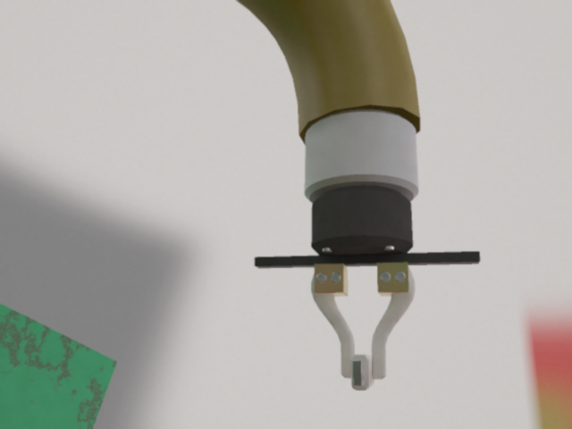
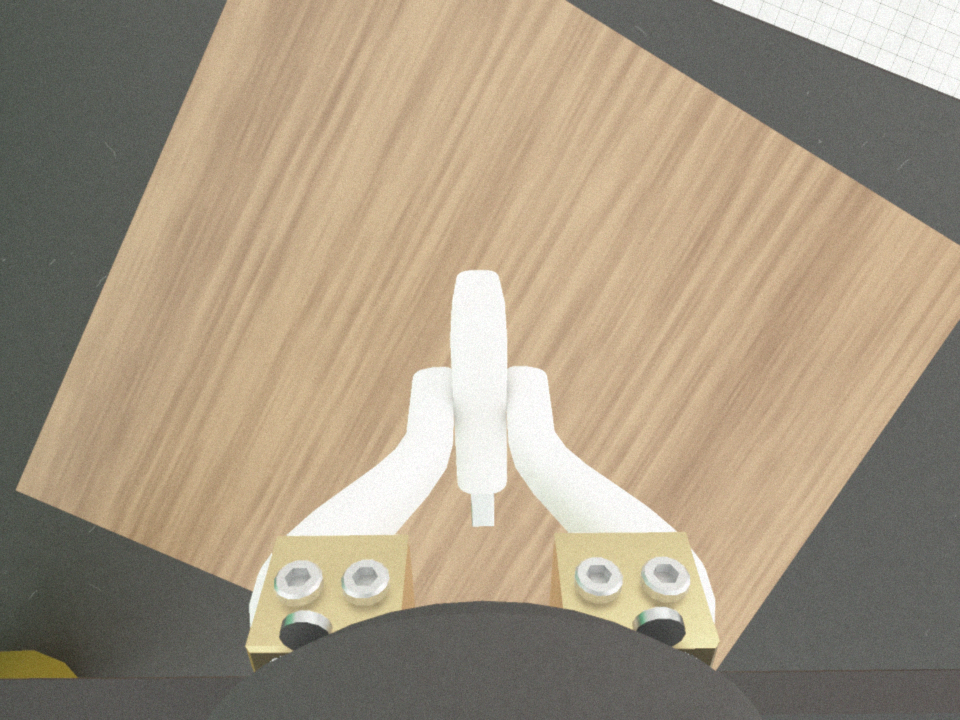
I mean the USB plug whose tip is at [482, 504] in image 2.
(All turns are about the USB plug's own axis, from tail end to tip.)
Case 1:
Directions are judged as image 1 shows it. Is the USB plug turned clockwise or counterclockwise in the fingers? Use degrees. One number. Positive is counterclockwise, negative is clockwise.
0
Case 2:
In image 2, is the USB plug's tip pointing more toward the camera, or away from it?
away
